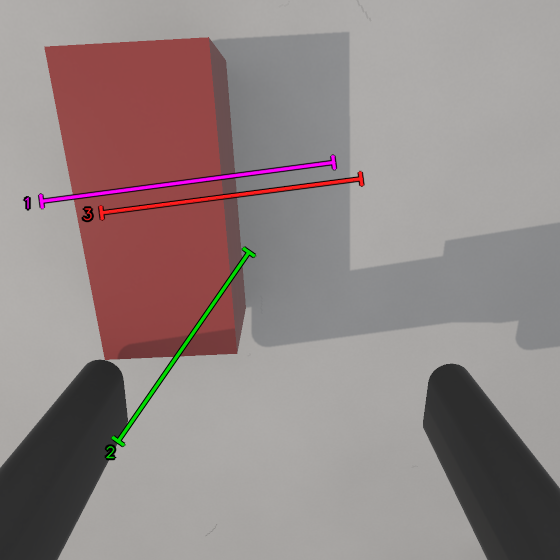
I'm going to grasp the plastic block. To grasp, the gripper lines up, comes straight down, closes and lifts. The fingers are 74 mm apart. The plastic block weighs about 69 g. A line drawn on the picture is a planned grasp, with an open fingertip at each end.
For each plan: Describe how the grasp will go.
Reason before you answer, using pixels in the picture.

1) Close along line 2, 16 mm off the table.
Open fingertips: [118, 441] and [248, 252]
Way in: a finger hits the plastic block at [225, 224].
Answer: A finger hits the plastic block on the way in.
